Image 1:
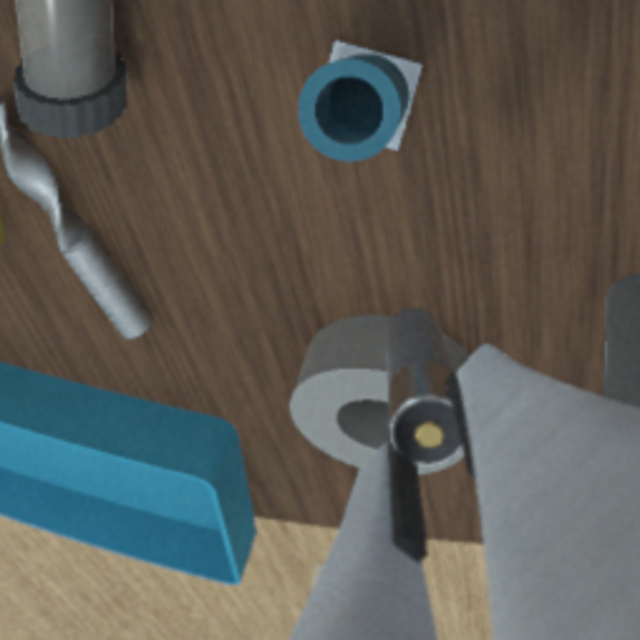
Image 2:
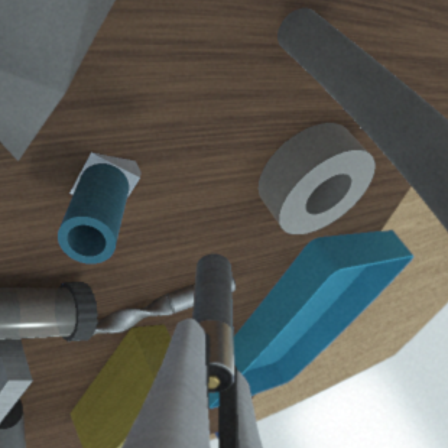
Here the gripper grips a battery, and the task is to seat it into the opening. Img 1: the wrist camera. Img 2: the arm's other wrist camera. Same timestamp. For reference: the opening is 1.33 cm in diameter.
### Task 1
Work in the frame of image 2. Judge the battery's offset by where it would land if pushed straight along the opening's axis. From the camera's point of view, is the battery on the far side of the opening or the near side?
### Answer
The near side

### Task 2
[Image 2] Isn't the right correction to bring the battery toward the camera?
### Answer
No

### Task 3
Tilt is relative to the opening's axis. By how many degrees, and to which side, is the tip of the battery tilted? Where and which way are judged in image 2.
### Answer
3° to the right

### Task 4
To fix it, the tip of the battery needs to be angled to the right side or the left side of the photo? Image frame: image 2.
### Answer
It needs to be angled to the left side.

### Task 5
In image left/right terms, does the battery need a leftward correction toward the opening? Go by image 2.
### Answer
Yes

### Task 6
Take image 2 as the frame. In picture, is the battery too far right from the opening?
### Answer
Yes

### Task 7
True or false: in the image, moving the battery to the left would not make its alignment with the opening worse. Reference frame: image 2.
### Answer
True

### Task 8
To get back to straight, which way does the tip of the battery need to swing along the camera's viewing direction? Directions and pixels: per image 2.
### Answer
Toward the camera

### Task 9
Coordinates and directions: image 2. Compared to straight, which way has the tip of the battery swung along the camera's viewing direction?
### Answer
Away from the camera

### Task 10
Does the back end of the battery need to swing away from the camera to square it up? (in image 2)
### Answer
Yes
